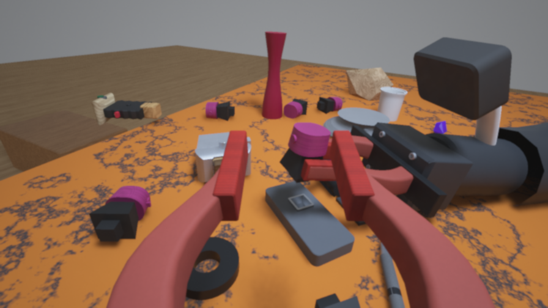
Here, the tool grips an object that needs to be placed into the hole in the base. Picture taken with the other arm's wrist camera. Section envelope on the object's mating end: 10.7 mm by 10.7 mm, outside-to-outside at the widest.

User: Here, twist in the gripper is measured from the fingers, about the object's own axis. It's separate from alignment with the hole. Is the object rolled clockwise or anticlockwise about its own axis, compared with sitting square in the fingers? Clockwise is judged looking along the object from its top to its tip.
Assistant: anticlockwise
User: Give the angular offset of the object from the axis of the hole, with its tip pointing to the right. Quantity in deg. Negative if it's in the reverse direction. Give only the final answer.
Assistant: -8
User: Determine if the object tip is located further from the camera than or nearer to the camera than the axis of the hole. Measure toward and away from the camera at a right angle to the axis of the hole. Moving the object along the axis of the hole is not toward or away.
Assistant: nearer
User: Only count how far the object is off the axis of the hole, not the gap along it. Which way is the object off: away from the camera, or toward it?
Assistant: toward
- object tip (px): [298, 177]
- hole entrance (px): [301, 201]
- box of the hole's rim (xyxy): [290, 194, 311, 208]
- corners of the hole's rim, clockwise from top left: [290, 198], [303, 194], [311, 203], [298, 208]
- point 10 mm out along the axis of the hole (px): [302, 190]
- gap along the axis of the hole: 24 mm
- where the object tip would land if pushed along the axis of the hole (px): [295, 205]
